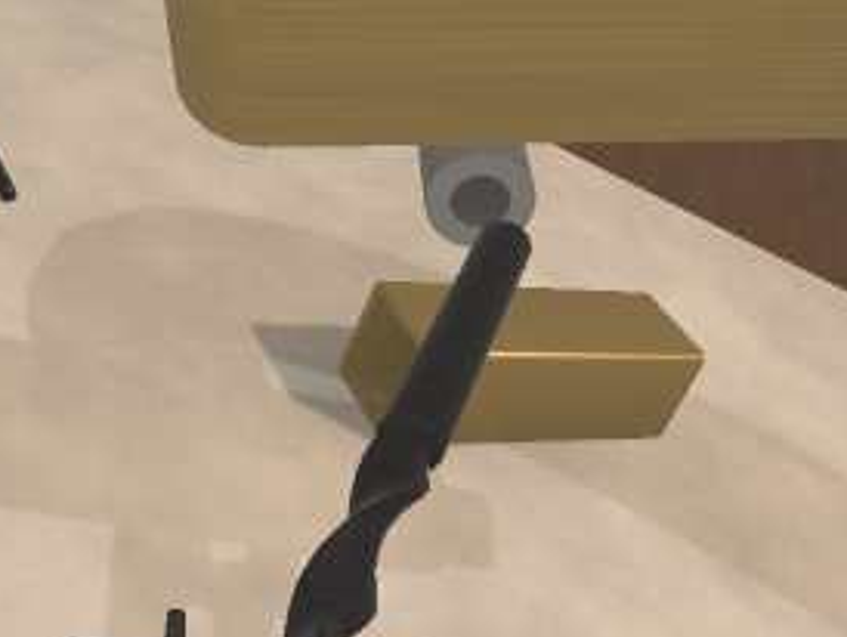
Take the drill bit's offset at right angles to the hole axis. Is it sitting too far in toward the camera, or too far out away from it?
Too far in toward the camera
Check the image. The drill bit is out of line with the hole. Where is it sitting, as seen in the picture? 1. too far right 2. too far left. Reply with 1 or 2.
1
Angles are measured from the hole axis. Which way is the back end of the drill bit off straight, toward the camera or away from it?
Toward the camera, by 12°.
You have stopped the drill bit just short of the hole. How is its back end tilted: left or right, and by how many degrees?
Left, 16°
